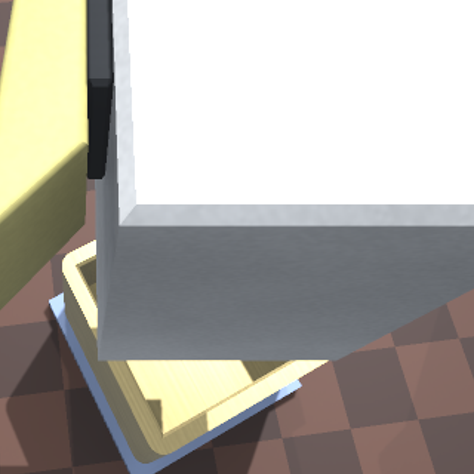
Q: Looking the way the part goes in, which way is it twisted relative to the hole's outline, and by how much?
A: Clockwise, 27°

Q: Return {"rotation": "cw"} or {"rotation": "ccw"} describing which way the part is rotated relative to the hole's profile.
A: {"rotation": "cw"}

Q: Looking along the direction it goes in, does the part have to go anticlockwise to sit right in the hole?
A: Yes

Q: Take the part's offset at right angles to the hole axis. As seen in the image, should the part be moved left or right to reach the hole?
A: Right

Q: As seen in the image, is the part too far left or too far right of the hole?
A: Too far left
